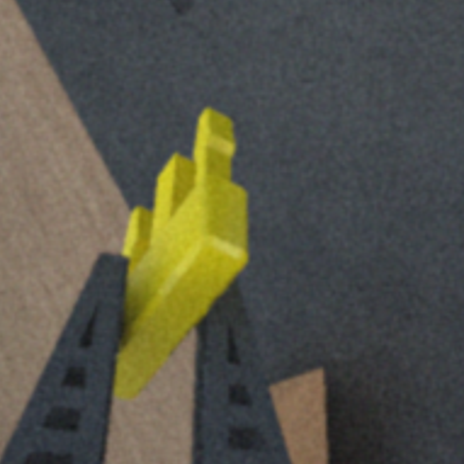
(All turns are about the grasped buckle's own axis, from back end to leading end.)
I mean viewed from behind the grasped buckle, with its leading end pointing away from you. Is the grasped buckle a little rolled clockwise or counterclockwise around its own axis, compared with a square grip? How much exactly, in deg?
Clockwise, 23 degrees
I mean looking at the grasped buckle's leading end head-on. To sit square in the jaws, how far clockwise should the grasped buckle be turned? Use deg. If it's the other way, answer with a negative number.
23
